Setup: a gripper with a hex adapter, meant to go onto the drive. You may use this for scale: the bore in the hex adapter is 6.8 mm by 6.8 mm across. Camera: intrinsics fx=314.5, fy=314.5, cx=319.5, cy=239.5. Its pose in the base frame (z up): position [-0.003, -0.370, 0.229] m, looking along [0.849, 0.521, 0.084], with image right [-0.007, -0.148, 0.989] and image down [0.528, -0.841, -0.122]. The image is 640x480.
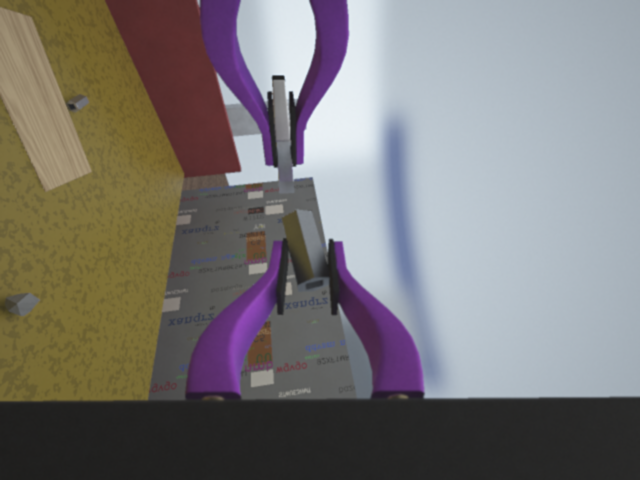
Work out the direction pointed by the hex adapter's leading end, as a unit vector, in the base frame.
[-0.06, 0.99, -0.11]
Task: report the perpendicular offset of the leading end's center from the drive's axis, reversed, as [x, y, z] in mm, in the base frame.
[-6.4, 1.0, -3.0]
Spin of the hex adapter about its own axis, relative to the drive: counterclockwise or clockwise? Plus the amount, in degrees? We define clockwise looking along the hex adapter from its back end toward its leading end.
3 deg counterclockwise
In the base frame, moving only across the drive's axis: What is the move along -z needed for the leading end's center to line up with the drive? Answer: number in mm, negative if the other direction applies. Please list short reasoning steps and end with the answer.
Move right ≈ -3.2 mm, along [0.01, -0.03, 1.00]
Move to the far side ≈ -6.4 mm, along [0.99, -0.14, -0.02]
z: -3.2 × 1.0 + -6.4 × -0.02 = -3.1 mm
Final answer: 3.1
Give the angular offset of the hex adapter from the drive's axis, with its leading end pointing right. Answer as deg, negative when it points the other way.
-8
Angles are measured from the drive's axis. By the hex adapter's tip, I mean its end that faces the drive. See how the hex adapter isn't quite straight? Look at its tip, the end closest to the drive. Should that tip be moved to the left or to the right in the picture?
Right
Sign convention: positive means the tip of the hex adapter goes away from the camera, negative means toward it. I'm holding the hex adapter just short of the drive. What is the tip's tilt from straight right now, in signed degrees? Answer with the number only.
-12
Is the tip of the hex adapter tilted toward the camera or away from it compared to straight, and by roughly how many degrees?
Toward the camera, 12°
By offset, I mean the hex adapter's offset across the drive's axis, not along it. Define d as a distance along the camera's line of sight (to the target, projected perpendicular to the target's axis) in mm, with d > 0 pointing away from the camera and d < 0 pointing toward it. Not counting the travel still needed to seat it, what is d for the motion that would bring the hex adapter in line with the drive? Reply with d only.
-6.4
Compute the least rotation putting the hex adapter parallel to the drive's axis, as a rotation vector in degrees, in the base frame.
[8, -1, -12]
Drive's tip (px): (286, 187)
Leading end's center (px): (297, 218)
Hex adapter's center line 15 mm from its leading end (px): (305, 250)
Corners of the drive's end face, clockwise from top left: (278, 181), (294, 181), (294, 192), (279, 193)
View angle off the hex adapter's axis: 58 deg
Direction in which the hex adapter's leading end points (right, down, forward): [-0.25, -0.86, 0.45]
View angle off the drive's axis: 40 deg
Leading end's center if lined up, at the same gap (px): (288, 207)
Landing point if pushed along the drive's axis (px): (295, 198)
